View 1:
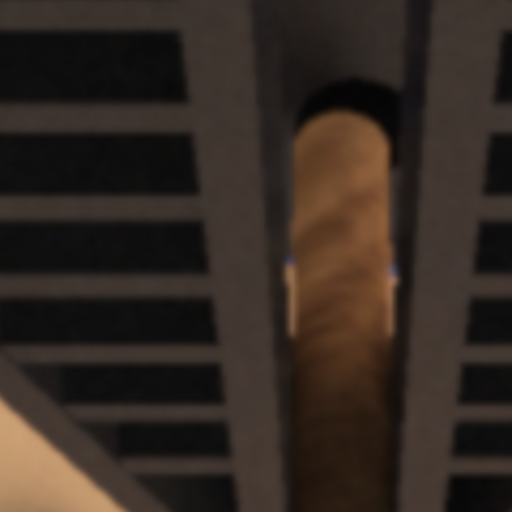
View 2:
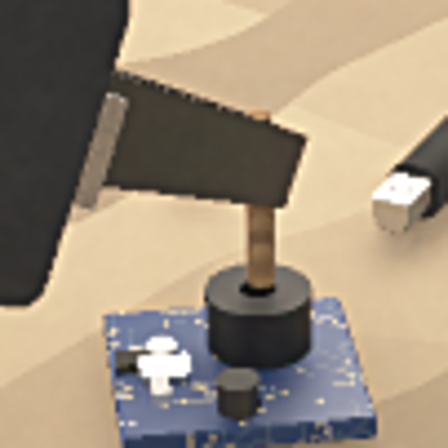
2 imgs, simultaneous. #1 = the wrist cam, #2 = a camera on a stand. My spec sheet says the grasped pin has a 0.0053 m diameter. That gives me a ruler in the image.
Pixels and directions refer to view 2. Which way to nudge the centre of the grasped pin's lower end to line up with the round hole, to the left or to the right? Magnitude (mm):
0.7 mm left
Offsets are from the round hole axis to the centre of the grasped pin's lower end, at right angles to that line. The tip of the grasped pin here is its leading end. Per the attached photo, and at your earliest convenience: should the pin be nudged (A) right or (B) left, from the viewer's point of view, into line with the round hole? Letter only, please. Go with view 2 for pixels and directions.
B
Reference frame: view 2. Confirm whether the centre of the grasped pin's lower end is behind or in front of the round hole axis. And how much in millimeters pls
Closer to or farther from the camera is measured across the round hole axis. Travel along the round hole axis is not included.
0.6 mm in front
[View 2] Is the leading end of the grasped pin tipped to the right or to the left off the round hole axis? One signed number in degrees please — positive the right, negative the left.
0
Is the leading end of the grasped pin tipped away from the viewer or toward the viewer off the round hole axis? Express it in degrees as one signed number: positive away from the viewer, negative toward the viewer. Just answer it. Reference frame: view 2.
0
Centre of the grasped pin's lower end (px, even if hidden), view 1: [341, 146]
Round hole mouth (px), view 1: [356, 128]
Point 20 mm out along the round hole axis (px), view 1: [357, 358]
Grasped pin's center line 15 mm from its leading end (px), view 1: [341, 318]
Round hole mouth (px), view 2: [258, 288]
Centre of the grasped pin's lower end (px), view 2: [261, 282]
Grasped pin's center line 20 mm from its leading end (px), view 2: [258, 186]
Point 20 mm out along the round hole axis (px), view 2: [254, 193]
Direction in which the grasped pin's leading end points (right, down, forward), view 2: [-0.07, 0.81, 0.58]
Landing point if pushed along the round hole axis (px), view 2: [261, 290]
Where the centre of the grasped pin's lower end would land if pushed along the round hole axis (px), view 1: [341, 128]
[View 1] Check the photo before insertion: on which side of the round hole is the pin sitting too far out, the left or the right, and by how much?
The left, 0.9 mm
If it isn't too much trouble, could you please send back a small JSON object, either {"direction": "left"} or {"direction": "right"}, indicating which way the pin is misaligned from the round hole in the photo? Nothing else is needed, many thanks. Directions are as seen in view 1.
{"direction": "left"}
